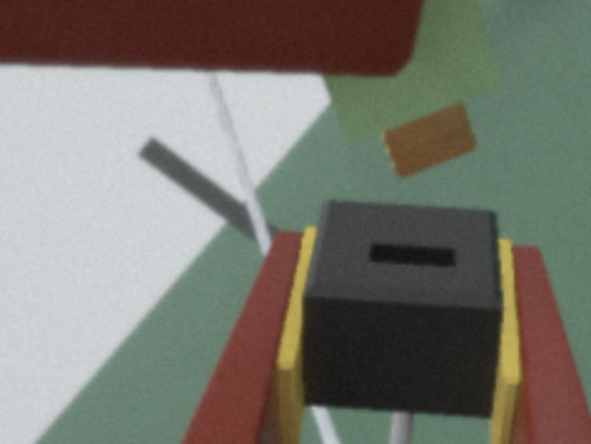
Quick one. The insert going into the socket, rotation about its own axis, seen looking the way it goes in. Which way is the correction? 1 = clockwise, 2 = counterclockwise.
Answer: 1
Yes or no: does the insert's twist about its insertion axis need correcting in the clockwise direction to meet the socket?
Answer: Yes
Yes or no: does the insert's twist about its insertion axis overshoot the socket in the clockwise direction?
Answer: No
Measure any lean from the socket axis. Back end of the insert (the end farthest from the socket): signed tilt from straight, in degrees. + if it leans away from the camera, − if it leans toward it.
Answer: -6°
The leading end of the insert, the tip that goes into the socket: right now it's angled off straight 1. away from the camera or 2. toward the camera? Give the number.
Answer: 1
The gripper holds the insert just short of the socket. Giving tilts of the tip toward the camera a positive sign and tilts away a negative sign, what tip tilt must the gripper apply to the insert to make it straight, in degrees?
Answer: +6°
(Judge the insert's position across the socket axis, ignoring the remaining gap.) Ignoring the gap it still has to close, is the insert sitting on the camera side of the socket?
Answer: Yes
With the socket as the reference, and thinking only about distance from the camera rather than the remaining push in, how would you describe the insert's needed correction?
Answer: Further from the camera
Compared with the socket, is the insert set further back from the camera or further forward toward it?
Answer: Further forward
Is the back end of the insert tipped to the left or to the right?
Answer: left
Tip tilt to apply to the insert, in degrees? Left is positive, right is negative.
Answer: +19°
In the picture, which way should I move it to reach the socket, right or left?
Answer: left
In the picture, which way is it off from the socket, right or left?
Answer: right
